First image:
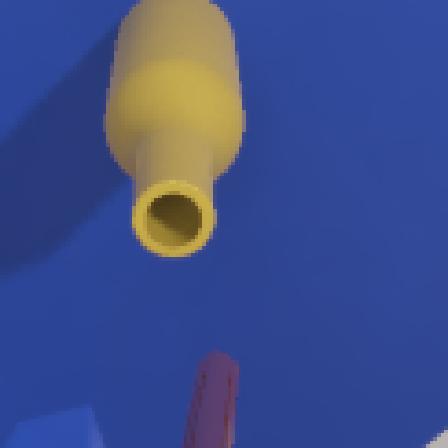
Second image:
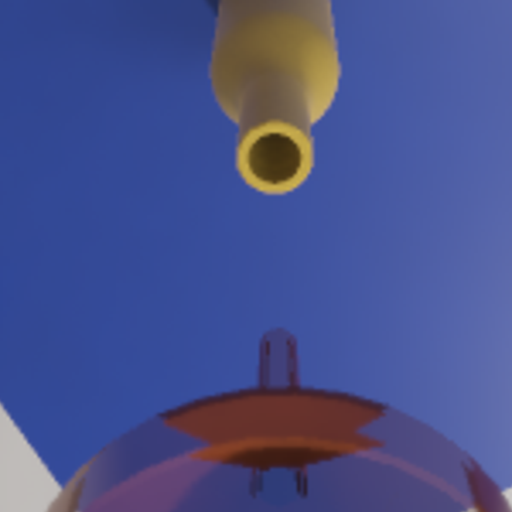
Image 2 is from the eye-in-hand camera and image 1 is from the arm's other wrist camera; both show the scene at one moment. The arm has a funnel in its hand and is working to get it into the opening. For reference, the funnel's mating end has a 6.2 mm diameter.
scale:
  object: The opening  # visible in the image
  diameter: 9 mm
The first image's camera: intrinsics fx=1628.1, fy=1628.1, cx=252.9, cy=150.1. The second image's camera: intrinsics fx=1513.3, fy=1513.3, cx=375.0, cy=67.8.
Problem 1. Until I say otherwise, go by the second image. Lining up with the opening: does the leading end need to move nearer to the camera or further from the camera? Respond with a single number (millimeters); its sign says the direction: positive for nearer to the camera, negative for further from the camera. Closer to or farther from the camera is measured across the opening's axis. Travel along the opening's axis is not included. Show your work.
The second image: leading end at x=278, y=345, opening at x=274, y=158
The first image: leading end at x=218, y=369, opening at x=173, y=220
Let g be the gap along the axis, d the offset away from the second image's camera, and s the offset to the right in the second image
s ≈ 0.6 mm
In the second image it looks 24.9 mm out along the axis: 0.34 g + 0.94 d = 24.9
In the first image it looks 18.1 mm out along the axis: 0.35 g - 0.21 d - 0.91 s = 18.1
Solving: g = 56.8 mm, d = 5.9 mm
Answer: +5.9
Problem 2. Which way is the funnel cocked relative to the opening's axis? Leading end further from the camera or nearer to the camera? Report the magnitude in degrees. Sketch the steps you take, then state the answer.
Leading end at x=278, y=345
30 mm back along its center line: x=279, y=445
If it were straight, that would be at x=278, y=466
The difference has a component of 20.3 px nearer to the camera
At about 7.78 px/mm, that's 20.3 / 7.78 = 2.6 mm
Its back end leans asin(2.6 / 30) = 5° that way, so its leading end points further from the camera
Answer: Further, 5 deg
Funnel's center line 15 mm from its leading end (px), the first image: x=209, y=429
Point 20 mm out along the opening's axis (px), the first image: x=172, y=269
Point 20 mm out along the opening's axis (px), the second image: x=274, y=202
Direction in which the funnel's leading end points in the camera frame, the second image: [-0.06, -0.20, 0.98]
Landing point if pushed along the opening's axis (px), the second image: x=277, y=191
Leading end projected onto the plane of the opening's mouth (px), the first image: x=210, y=209
